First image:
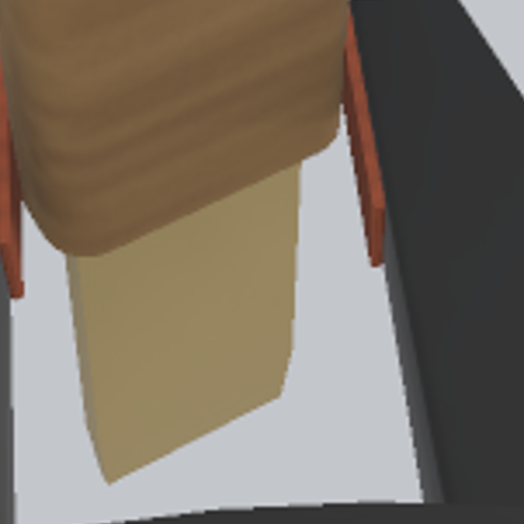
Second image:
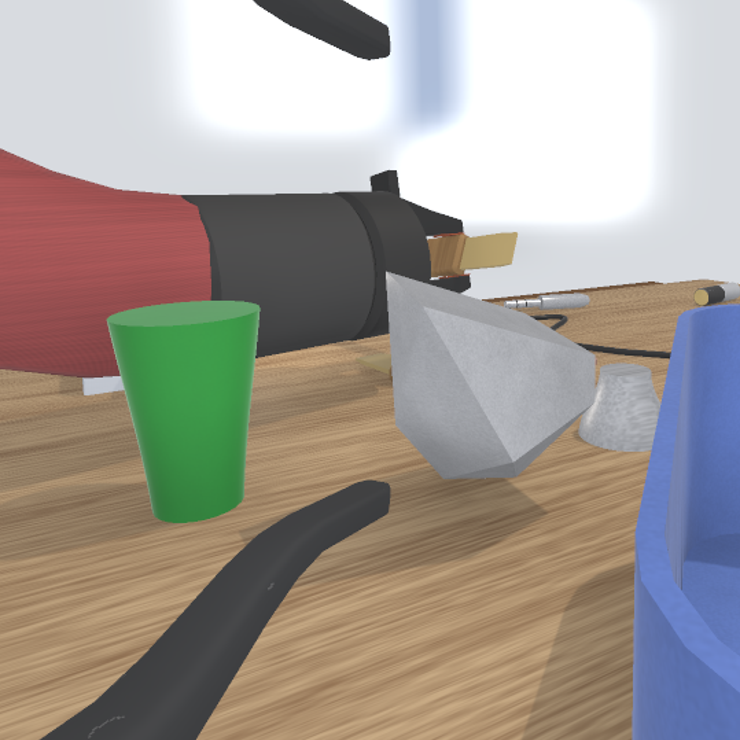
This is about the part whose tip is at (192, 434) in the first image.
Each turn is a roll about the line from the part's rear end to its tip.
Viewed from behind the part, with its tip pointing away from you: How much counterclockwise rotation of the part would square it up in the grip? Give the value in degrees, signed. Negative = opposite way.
-25.0

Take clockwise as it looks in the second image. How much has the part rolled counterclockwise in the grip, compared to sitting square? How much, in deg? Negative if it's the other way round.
-25.0

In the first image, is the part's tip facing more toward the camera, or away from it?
Away
